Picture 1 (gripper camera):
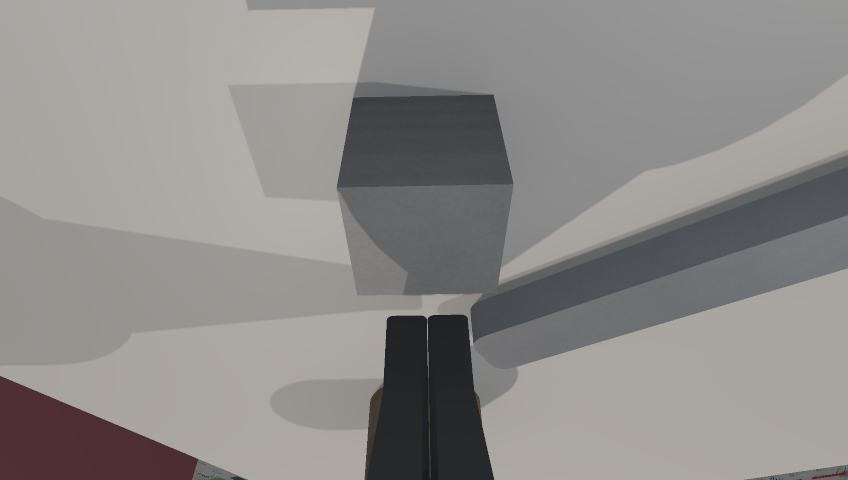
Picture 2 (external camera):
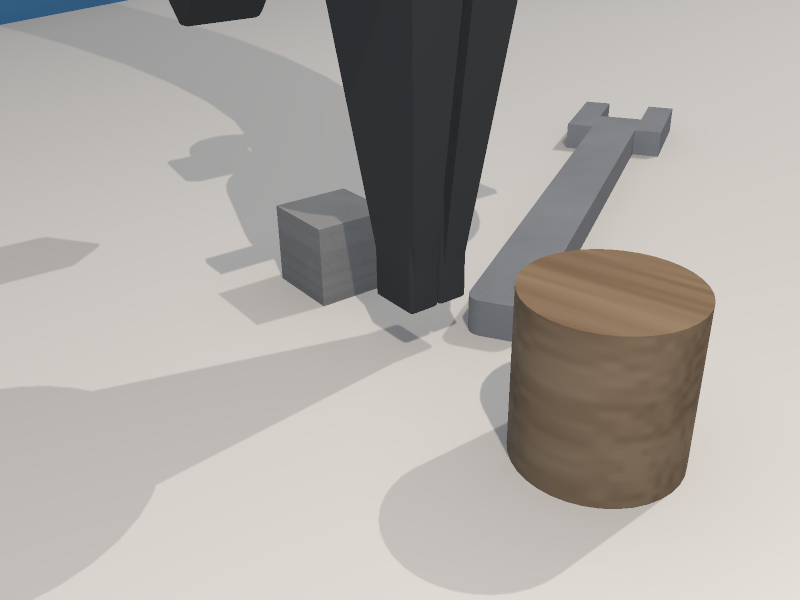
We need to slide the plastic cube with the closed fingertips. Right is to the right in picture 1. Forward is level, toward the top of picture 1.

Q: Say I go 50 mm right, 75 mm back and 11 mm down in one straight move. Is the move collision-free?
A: No
